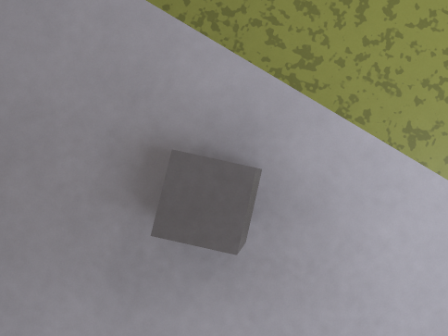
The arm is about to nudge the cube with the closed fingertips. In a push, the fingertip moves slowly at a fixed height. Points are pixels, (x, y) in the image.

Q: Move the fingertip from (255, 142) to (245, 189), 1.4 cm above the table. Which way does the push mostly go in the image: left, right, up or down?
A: down

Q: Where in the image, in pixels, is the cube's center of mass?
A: (211, 199)

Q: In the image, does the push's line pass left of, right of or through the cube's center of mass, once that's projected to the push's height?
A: Right of it

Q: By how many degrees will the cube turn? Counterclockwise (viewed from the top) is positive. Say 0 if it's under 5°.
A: -18
